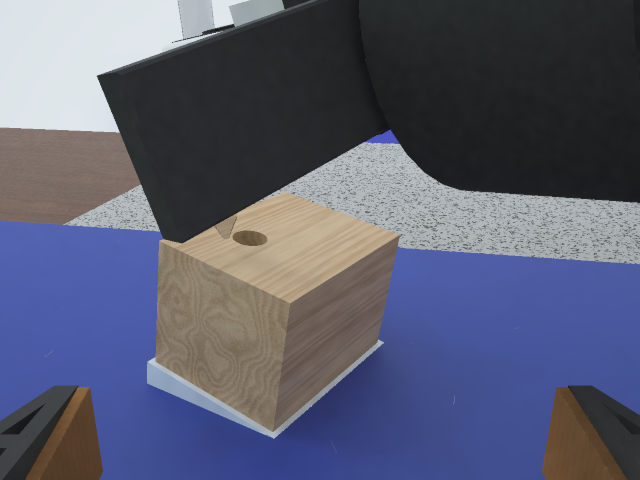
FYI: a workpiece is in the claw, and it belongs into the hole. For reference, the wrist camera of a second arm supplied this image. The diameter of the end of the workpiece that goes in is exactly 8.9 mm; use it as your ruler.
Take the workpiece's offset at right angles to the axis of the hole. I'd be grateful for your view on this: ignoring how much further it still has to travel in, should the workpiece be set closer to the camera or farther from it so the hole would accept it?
farther
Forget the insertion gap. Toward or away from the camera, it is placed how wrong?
Too much toward the camera
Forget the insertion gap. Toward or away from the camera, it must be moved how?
Away from the camera
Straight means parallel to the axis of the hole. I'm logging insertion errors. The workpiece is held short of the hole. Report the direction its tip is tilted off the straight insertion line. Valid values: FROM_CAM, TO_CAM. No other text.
FROM_CAM
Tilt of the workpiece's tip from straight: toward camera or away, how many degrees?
Away, 13°
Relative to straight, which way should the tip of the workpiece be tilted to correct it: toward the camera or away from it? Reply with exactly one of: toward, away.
toward
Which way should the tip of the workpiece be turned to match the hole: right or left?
Left
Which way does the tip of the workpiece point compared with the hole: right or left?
Right
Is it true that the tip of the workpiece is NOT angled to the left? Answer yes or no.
yes
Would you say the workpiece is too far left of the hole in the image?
Yes
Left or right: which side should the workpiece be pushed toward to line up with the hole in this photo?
right
